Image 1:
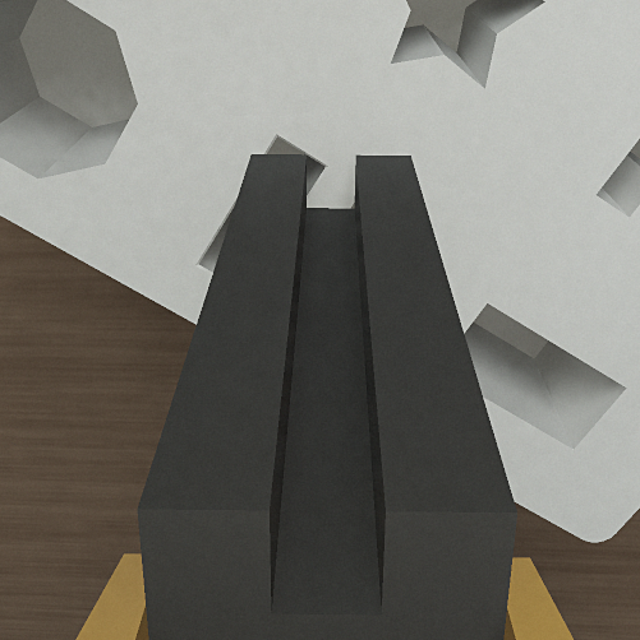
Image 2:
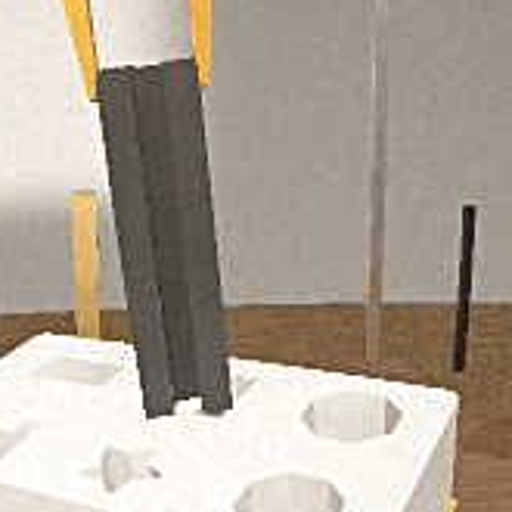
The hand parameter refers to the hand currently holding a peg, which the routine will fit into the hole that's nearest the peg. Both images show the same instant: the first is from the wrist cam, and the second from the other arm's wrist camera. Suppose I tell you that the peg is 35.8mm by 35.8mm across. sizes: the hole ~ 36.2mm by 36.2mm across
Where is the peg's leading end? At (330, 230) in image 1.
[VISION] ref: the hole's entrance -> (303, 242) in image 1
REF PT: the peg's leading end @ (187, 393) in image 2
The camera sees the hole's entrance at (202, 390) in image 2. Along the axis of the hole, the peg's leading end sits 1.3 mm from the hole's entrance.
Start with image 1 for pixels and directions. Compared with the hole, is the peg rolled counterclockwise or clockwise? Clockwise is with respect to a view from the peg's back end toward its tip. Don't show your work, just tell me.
counterclockwise

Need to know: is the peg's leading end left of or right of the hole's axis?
right

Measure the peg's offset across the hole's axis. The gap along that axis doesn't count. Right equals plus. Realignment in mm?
-6.1 mm

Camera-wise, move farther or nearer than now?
Farther

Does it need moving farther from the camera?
Yes.
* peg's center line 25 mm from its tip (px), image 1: (330, 269)
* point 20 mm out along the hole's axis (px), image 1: (300, 273)
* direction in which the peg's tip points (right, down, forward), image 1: [0.00, -0.41, 0.91]
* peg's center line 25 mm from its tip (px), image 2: (180, 339)
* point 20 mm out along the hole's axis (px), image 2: (197, 348)
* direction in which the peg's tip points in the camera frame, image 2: [0.10, 0.85, 0.51]
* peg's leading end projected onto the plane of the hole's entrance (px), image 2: (187, 396)
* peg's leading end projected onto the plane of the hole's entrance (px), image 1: (330, 229)

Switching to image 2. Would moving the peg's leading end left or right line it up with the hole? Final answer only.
right

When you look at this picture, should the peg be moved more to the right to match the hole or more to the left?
right
